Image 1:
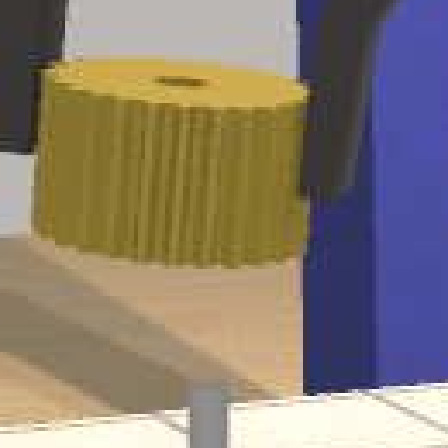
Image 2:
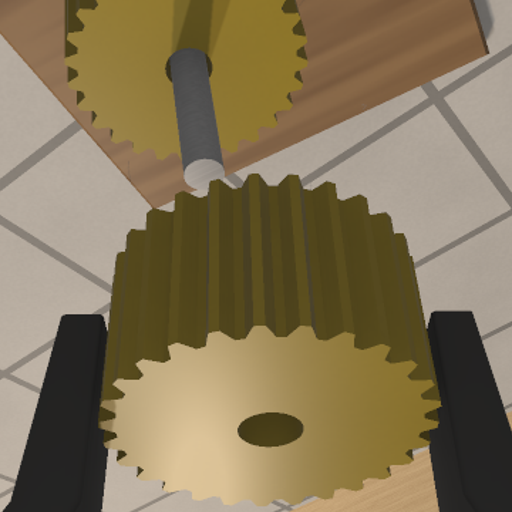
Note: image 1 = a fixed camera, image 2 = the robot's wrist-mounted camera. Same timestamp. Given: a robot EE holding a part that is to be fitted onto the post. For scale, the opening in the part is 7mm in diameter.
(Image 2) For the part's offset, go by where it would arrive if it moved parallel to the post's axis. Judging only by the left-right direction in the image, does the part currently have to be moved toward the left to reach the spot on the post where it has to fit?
Yes

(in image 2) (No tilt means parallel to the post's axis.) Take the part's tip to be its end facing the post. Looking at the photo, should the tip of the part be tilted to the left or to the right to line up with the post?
To the left.

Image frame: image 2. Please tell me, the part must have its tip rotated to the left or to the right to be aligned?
To the left.

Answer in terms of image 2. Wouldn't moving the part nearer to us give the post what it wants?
Yes

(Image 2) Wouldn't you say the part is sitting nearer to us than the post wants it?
No
